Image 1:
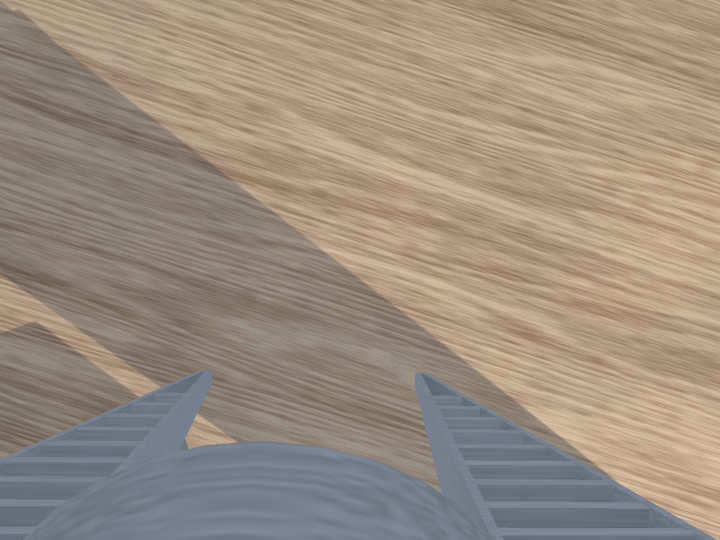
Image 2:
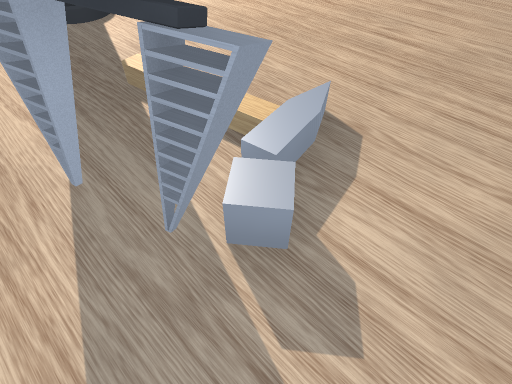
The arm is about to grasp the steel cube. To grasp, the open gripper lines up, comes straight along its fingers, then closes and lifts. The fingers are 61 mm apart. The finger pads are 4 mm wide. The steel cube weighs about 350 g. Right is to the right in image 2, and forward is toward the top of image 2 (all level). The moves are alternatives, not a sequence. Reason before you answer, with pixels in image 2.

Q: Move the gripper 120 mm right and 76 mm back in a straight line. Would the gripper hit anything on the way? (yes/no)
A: Path of the gripper's tip: (121, 205) to (398, 370)
Height above the table: 31 mm to 31 mm
Nothing is in the way.
Answer: no

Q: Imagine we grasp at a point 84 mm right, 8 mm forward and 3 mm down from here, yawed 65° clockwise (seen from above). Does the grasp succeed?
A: Open fingertips: (282, 245) and (280, 160)
Their height above the table: 28 mm
Way in: clear.
The fingers overlap it by 9 mm from their tips.
Width at the pads: 35 mm
Once gripped, the pads press on it head-on.
Weight: about 350 g
Center of mass: (260, 203)
The pads can hold that.
Answer: Yes
